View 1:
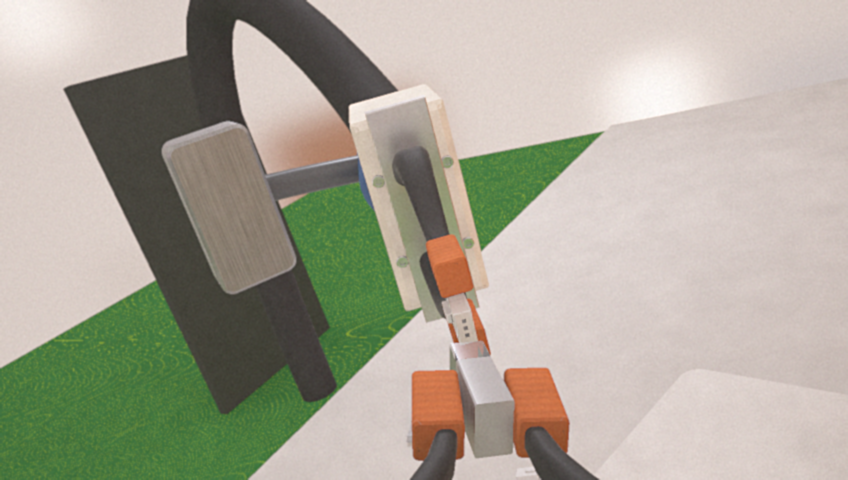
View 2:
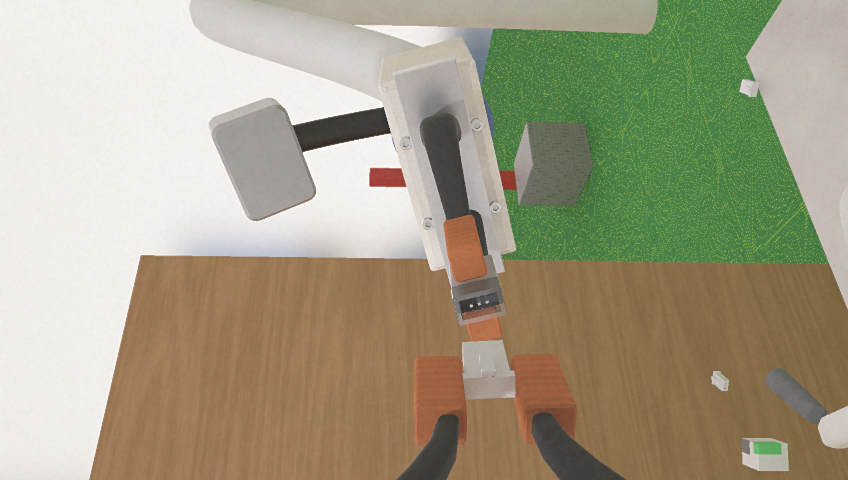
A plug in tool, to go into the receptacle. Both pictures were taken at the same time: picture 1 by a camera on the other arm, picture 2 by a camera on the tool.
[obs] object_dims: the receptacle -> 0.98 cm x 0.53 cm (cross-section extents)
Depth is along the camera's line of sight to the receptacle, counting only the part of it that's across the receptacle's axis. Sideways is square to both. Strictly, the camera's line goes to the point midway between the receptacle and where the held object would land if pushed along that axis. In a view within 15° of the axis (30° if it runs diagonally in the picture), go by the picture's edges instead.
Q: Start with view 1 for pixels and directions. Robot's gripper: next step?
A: Swing the plug's back end 3° left, pivoting on its tip. Twist it 12° counterclockwise, as seen from its back end. Shift the plug 3.7 mm left. Then slide it straight in.

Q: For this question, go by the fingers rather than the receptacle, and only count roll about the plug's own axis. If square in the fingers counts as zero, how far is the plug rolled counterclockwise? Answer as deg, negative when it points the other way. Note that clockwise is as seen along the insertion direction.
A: 2

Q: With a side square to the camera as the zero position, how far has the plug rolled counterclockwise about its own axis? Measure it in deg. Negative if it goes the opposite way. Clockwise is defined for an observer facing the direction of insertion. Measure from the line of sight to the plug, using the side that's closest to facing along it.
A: 7

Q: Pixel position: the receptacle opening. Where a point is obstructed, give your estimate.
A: x=466, y=366

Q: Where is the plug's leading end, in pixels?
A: x=465, y=328

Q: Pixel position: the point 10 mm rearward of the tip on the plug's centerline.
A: x=459, y=310

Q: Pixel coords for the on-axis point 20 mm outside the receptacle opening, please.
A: x=448, y=326

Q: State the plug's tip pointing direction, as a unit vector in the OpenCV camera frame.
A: [0.11, 0.33, -0.94]

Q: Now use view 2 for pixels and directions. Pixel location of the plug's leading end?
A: x=482, y=349

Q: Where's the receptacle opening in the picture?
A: x=479, y=306

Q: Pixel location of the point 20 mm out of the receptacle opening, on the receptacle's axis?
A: x=486, y=343

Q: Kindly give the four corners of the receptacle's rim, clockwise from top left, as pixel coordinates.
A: x=457, y=301, x=496, y=292, x=501, y=311, x=462, y=320

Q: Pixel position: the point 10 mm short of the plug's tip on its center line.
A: x=486, y=373

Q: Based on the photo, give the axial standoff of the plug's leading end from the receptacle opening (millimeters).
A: 15.5

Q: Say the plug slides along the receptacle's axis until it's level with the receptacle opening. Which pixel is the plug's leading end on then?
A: x=477, y=320

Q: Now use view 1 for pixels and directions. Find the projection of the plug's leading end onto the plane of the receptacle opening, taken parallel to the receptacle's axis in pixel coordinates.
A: x=481, y=359

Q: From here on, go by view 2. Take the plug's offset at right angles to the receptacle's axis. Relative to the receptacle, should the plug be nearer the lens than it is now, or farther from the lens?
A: Nearer
